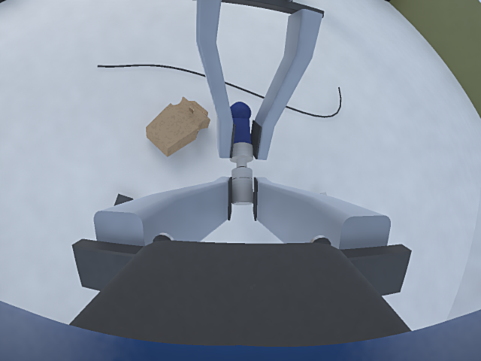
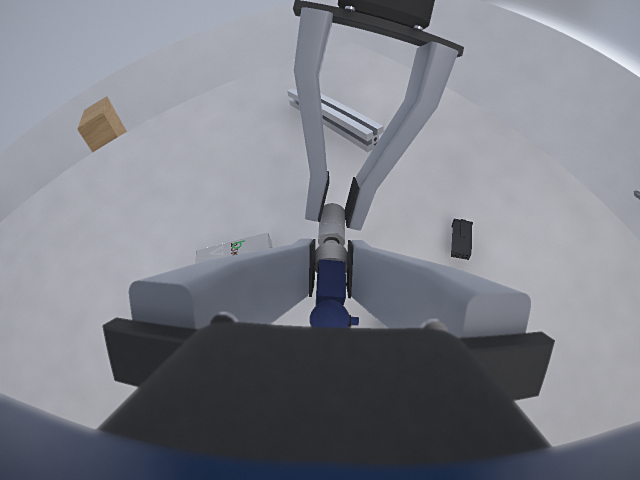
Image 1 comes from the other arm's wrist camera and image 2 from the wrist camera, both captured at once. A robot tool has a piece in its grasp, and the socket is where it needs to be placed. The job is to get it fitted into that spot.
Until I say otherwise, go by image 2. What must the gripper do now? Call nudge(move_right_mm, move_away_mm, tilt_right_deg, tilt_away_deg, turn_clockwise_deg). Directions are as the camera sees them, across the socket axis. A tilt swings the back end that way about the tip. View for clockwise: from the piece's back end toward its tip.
nudge(0.0, 0.0, 0, 0, 0)
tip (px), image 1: (241, 167)
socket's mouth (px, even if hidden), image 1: (241, 170)
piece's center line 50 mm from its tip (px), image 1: (239, 107)
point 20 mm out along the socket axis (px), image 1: (241, 144)
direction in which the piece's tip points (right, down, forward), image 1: [0.03, 0.97, -0.24]
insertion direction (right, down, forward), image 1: [0.03, 0.97, -0.24]
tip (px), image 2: (331, 244)
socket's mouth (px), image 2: (331, 242)
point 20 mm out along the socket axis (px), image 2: (330, 272)
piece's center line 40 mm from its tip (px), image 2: (329, 310)
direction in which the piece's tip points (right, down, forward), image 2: [0.04, -0.75, 0.66]
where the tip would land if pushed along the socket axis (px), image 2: (331, 242)
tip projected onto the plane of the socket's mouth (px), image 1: (241, 170)
